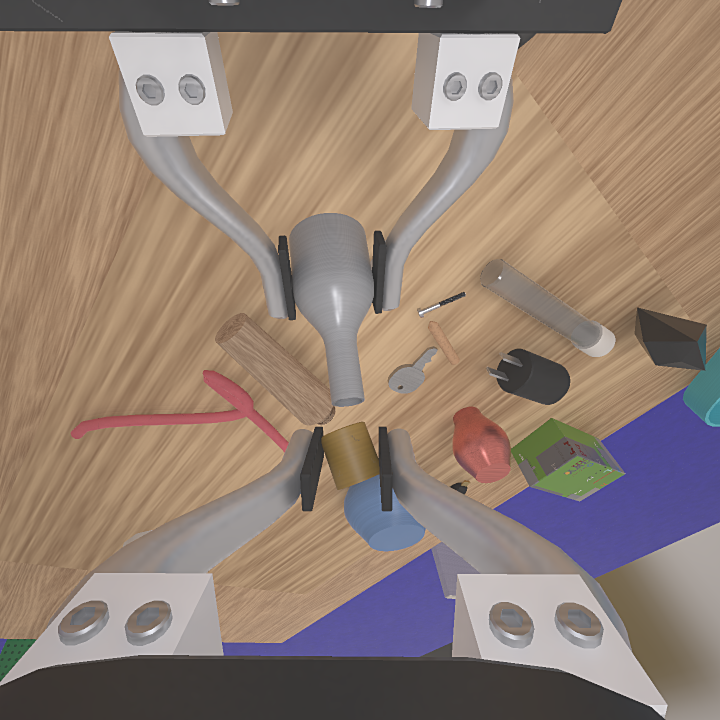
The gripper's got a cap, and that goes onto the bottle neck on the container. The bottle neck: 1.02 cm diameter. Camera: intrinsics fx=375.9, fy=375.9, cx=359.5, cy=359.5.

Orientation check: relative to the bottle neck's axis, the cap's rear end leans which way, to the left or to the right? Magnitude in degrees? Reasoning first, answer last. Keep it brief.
Leading end at (342, 429)
10 mm back along its center line: (354, 463)
If it were straight, that would be at (346, 465)
The difference has a component of 8.0 px to the right
At about 3.56 px/mm, that's 8.0 / 3.56 = 2.2 mm
Its rear end leans asin(2.2 / 10) = 13° that way, so its leading end points to the left
=> Right, 13°
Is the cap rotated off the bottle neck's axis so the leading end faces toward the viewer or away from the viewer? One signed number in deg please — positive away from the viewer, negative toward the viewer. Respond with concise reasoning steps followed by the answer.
If it were straight, the cap would be seen about 79° from end-on
It's seen about 85° from end-on
Its rear end leans 85 - 79 = 6° away from the viewer, so its leading end points toward the viewer
=> -6
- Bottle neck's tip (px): (348, 402)
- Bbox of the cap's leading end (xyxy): [319, 421, 364, 438]
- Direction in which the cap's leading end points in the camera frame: [-0.35, -0.91, 0.24]
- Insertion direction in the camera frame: [-0.13, -0.93, 0.35]
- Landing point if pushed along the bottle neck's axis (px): (338, 402)
